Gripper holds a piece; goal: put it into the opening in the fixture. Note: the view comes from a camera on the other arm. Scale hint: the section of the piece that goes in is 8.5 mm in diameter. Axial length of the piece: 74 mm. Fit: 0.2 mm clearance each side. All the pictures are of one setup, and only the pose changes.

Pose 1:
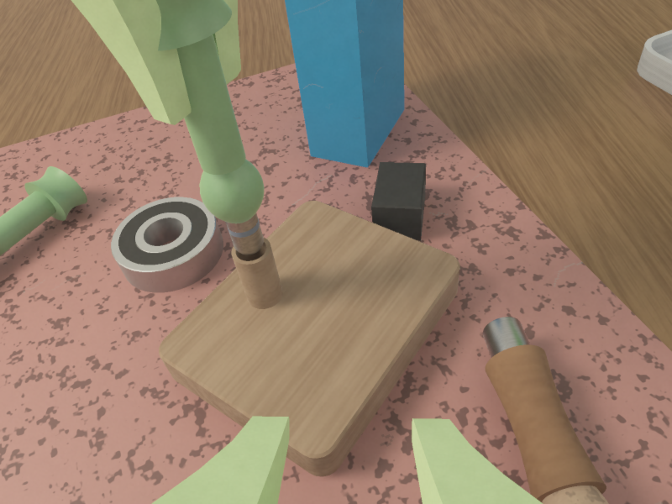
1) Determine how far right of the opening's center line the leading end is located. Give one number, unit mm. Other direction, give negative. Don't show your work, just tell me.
0
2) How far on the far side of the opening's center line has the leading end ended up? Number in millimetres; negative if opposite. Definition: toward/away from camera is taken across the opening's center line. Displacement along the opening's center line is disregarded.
0
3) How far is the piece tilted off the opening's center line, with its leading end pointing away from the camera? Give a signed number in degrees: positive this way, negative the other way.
0
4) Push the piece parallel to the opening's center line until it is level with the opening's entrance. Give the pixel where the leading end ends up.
(251, 249)
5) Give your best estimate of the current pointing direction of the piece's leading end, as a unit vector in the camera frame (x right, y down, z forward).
[0.10, 0.68, 0.73]

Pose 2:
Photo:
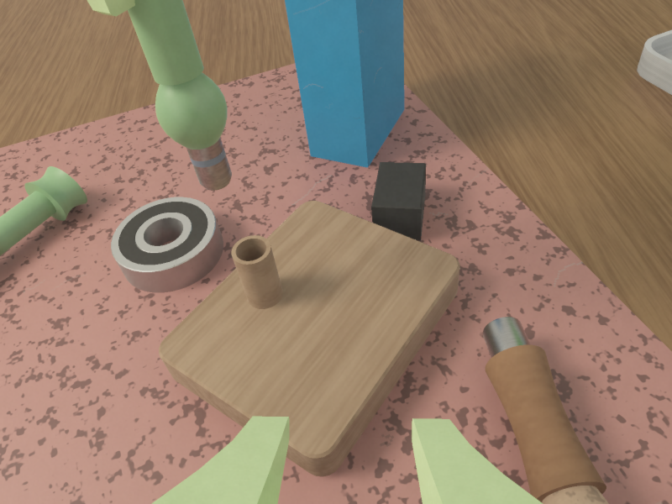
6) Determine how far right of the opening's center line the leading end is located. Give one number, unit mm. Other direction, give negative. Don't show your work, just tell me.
-3
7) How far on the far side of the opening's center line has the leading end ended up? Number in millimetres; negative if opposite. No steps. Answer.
4
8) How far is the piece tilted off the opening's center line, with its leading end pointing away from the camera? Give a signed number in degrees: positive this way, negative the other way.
-3
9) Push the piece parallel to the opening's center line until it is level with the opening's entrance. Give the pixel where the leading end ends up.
(237, 243)
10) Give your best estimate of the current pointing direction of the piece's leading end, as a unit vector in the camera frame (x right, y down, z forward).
[0.13, 0.71, 0.69]

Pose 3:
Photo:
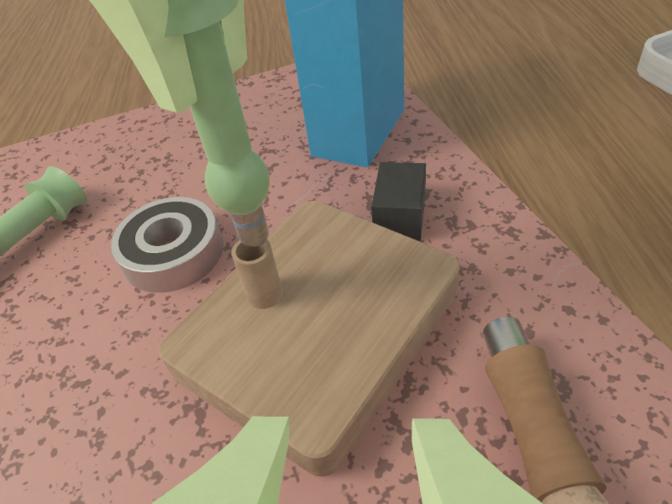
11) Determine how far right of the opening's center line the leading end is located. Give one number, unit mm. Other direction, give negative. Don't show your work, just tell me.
2
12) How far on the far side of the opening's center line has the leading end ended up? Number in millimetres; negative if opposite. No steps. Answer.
0
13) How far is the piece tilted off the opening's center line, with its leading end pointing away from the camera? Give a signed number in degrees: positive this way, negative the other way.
0
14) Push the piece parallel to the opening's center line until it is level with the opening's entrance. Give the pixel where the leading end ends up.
(257, 247)
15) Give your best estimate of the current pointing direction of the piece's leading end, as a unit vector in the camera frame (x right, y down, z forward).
[0.10, 0.68, 0.73]

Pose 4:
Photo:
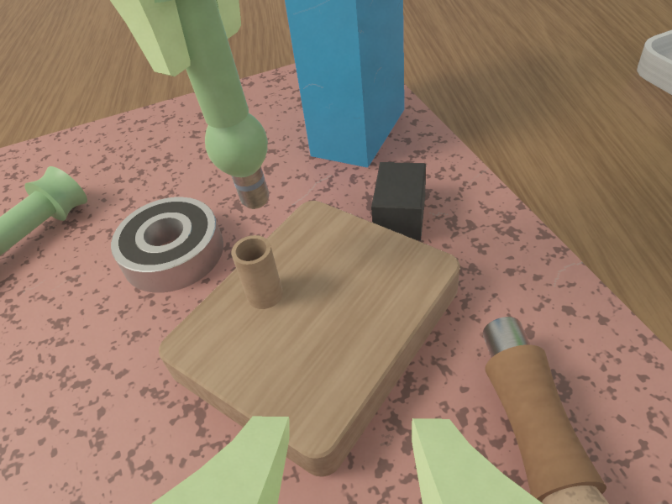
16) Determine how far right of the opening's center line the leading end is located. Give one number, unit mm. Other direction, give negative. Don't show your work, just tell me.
5
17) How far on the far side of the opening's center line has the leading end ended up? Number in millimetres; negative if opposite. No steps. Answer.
11
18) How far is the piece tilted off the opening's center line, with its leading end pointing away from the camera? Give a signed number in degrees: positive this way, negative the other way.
2
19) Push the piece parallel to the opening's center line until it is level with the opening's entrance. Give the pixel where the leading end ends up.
(261, 218)
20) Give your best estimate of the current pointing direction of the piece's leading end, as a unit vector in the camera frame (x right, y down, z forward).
[0.13, 0.64, 0.76]

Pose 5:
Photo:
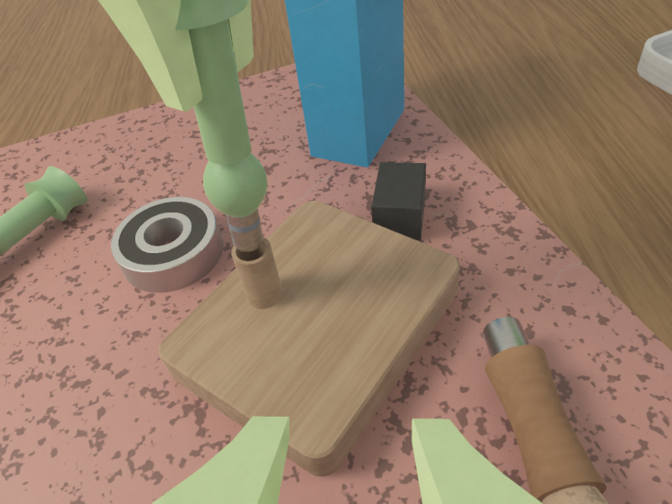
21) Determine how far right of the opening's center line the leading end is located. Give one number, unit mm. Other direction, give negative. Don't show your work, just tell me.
0
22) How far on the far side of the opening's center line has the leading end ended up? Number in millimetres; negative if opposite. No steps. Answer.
0
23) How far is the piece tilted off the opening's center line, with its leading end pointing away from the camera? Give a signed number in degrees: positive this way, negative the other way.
-3
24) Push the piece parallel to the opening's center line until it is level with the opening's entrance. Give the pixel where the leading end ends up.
(250, 249)
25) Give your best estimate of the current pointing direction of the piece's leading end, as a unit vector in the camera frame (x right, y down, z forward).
[0.06, 0.73, 0.68]

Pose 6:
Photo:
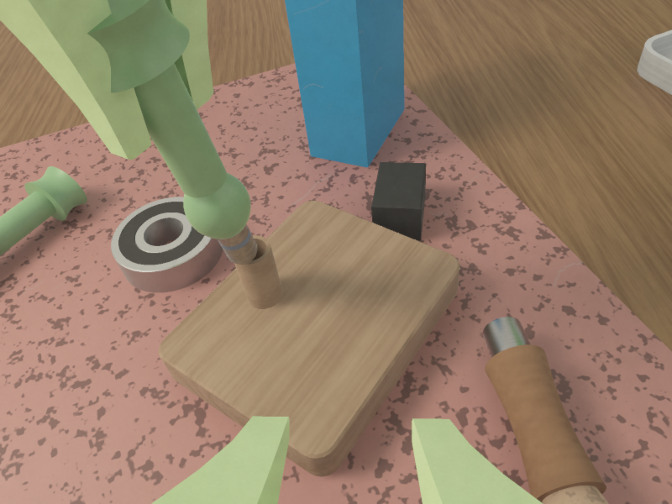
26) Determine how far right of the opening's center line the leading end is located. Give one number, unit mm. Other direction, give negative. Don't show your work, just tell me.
-2
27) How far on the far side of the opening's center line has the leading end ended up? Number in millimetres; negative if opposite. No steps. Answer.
-4
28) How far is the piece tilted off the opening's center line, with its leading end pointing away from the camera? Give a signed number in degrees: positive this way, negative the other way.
5
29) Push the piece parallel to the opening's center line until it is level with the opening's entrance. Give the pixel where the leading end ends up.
(246, 260)
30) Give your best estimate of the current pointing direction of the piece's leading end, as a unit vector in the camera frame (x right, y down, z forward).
[0.18, 0.58, 0.80]

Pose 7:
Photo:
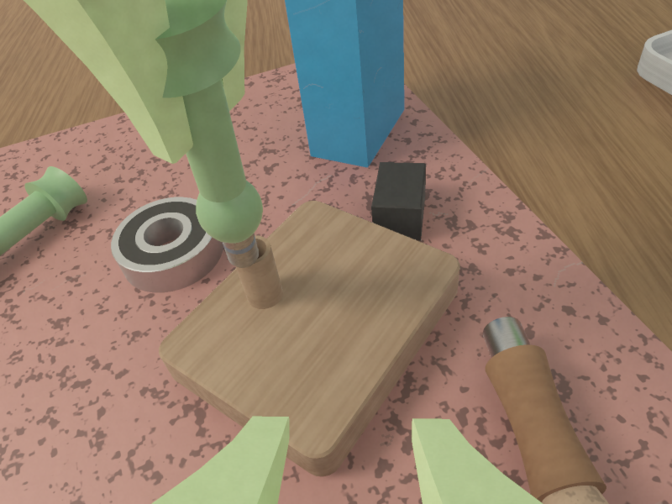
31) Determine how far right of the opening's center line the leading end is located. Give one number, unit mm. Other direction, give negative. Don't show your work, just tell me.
-2
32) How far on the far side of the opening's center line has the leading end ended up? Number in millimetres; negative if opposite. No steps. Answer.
-4
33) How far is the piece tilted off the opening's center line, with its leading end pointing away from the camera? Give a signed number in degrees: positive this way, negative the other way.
9
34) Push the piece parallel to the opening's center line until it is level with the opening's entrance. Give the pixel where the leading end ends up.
(245, 261)
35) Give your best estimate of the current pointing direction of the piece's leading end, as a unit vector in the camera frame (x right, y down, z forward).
[0.03, 0.57, 0.82]

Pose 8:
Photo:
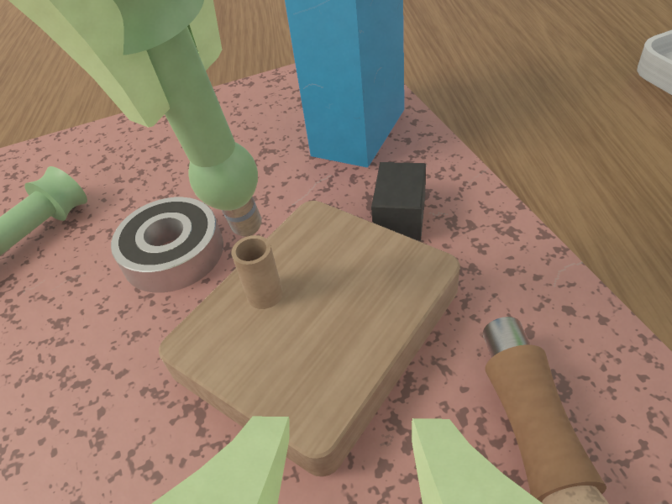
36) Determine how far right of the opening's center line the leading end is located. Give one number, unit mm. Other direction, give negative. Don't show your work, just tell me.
1
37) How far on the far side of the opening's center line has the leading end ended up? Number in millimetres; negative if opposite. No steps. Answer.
-1
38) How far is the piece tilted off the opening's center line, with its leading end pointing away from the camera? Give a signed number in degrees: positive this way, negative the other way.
9
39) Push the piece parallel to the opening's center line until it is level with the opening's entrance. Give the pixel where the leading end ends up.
(255, 251)
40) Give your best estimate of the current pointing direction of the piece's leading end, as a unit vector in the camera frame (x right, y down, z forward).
[0.14, 0.53, 0.83]
